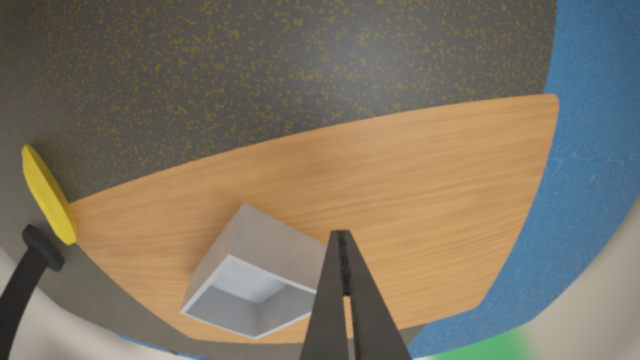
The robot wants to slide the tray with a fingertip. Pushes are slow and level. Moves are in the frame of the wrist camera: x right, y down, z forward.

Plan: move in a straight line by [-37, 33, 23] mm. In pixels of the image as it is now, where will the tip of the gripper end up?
[276, 275]

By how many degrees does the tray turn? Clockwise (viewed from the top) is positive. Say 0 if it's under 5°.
0

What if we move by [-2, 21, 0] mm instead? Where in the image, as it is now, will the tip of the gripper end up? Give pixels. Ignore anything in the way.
[334, 270]

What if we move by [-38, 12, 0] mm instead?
[266, 254]
